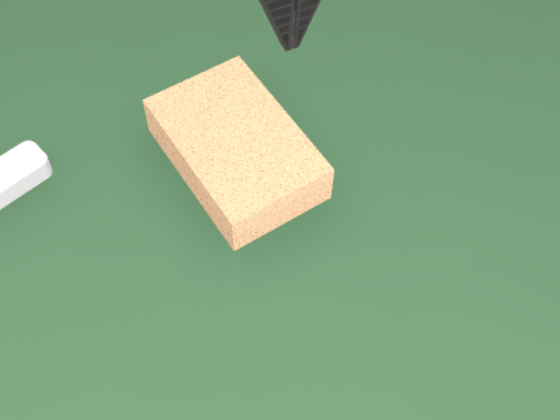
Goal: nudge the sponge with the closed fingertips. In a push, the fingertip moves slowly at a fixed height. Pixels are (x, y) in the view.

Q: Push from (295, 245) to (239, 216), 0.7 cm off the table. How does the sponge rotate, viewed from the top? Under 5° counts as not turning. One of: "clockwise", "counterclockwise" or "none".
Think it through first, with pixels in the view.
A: In the view, it goes mostly left.
The center of mass is at (236, 148). Projected to the push's height, it's at (237, 156).
The push's line passes below the center of mass.
Pushing left, below the center of mass, turns it clockwise.
Answer: clockwise
